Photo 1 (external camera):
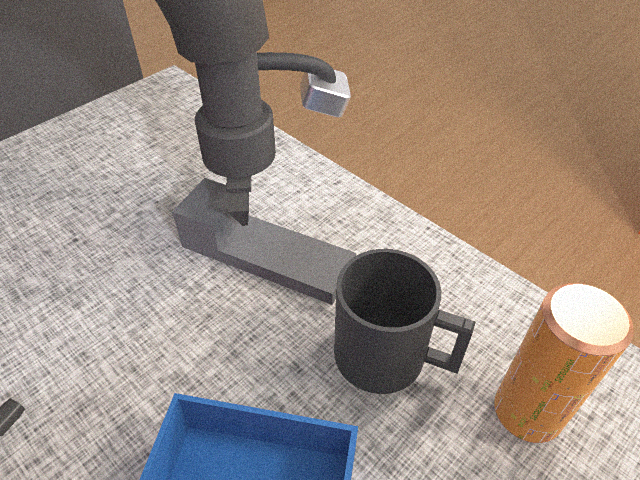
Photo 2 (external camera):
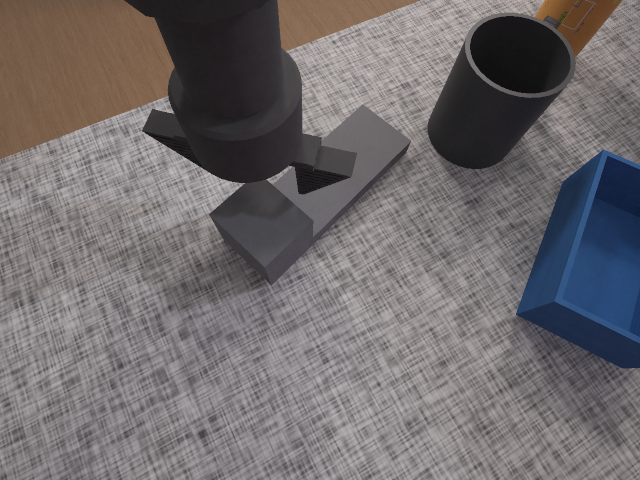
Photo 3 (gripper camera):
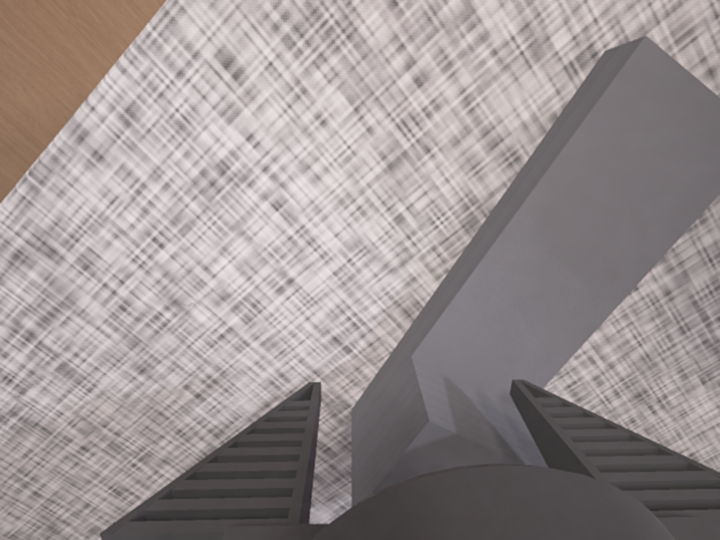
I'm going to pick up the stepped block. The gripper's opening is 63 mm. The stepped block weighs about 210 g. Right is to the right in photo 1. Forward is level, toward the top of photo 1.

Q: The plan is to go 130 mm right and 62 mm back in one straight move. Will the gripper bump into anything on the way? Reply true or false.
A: true
